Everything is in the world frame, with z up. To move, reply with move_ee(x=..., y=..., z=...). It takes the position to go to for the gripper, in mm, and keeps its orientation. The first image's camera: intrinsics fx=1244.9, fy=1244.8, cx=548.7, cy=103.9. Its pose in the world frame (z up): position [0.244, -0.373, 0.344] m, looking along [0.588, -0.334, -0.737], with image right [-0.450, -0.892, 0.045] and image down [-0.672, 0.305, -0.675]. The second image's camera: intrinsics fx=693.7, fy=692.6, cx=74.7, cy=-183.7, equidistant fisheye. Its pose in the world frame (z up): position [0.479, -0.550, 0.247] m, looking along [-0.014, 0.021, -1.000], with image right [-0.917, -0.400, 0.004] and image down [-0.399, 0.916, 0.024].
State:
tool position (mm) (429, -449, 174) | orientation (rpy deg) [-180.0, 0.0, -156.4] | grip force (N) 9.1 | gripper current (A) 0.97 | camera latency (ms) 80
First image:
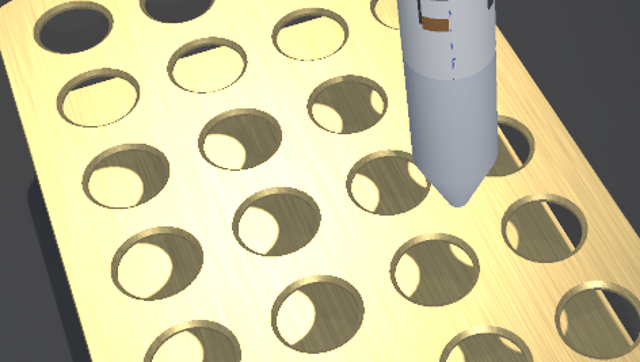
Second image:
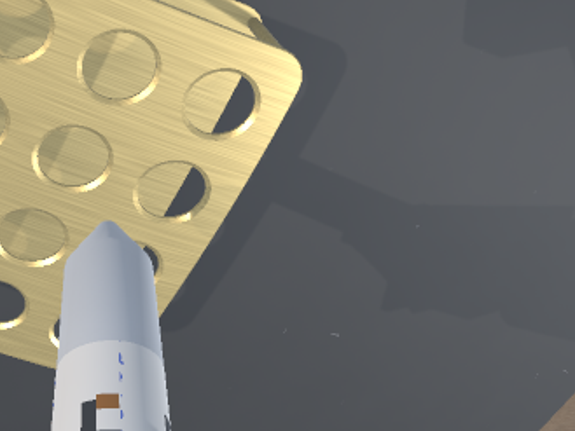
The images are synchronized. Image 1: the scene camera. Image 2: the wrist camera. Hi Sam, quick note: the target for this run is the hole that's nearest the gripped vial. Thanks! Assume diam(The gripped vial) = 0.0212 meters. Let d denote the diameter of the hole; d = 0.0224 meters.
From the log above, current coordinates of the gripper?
(429, -449, 174)

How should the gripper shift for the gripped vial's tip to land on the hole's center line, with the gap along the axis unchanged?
move_ee(x=437, y=-445, z=174)
